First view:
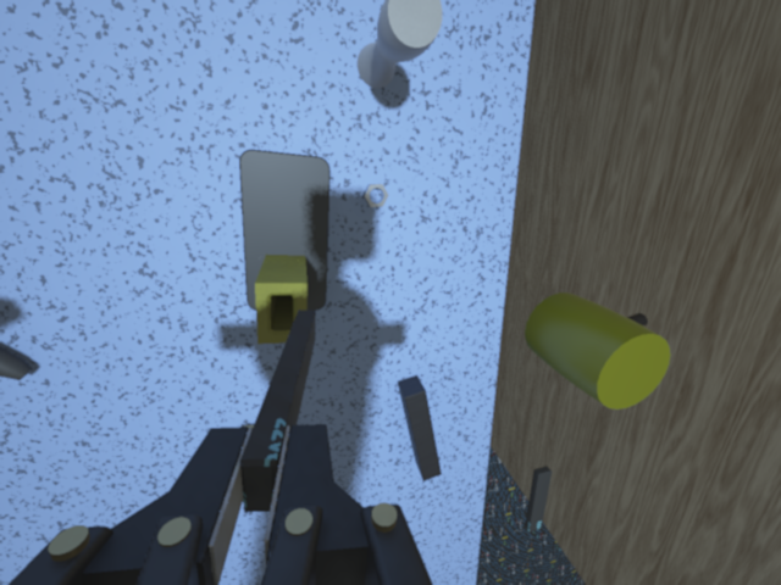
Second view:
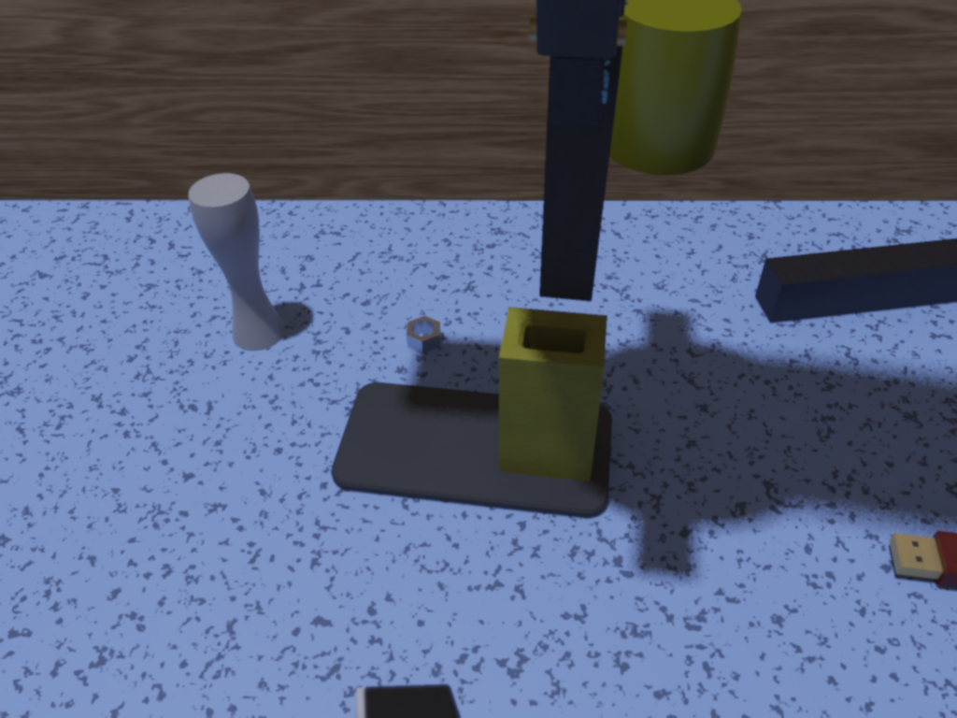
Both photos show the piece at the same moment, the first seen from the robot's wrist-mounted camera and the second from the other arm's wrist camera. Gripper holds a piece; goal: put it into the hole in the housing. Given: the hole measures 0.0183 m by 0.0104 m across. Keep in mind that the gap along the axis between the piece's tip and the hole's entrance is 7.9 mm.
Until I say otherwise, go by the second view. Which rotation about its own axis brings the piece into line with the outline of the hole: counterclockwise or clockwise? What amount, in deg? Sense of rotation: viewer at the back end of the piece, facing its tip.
0°
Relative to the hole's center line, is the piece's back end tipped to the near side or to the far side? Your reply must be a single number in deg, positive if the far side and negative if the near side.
-8
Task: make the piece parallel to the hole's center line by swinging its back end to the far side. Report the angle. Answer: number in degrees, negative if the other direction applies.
+8
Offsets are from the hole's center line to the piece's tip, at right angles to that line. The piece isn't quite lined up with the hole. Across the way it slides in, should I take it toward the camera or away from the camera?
toward
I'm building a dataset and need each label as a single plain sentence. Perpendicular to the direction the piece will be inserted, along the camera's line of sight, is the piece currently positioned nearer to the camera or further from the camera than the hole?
It is positioned further from the camera.
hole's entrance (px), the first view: [282, 314]
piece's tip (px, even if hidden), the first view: [307, 325]
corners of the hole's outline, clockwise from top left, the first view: [269, 295], [293, 295], [293, 331], [270, 332]
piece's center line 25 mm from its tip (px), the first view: [298, 353]
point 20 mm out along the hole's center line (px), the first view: [279, 333]
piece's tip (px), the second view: [566, 291]
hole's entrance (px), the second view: [554, 335]
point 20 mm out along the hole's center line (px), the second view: [557, 283]
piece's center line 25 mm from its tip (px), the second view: [571, 231]
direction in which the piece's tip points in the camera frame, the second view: [0.03, 0.60, 0.80]
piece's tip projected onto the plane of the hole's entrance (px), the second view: [564, 311]
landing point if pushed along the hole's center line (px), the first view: [306, 318]
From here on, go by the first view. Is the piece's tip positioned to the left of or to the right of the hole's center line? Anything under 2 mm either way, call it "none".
right
